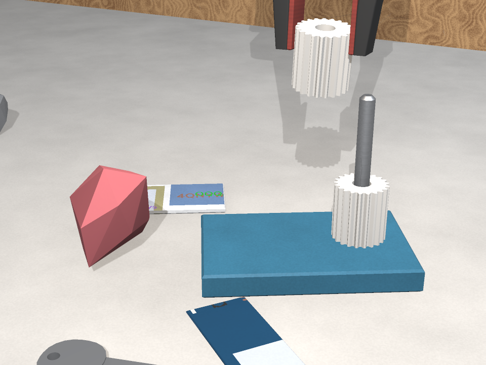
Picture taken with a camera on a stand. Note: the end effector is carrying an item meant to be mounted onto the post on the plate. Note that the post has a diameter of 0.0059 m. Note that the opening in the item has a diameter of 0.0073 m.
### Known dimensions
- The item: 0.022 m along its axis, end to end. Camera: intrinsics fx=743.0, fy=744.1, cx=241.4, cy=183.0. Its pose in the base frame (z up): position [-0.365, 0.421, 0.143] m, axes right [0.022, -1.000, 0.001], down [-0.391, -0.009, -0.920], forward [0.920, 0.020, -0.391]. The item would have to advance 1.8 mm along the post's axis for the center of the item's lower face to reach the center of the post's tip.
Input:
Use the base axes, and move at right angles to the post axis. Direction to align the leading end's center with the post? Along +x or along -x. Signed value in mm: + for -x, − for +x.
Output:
5

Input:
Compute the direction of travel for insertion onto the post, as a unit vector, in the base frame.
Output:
[0.00, 0.00, -1.00]

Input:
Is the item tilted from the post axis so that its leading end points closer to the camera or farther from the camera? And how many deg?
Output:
Farther, 7 deg

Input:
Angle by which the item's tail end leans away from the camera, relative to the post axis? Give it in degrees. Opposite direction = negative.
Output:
-7

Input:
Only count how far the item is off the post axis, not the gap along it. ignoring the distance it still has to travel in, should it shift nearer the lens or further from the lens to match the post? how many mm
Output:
nearer the lens, 3 mm

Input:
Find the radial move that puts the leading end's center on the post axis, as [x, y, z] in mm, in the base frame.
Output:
[-4.8, -17.0, 0.0]

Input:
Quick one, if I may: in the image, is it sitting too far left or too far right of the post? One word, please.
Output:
left

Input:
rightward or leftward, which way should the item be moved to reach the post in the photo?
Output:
rightward

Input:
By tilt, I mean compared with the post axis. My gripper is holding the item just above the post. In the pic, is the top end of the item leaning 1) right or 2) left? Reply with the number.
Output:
1

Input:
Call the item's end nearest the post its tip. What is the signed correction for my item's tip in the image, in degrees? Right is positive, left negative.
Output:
3°
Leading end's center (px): x=320, y=86
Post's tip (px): x=367, y=95
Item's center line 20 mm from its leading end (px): x=324, y=34
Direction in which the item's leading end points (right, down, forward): [-0.03, 0.86, 0.51]
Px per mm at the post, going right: 2.8
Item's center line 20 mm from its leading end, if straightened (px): x=322, y=32
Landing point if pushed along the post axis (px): x=319, y=91
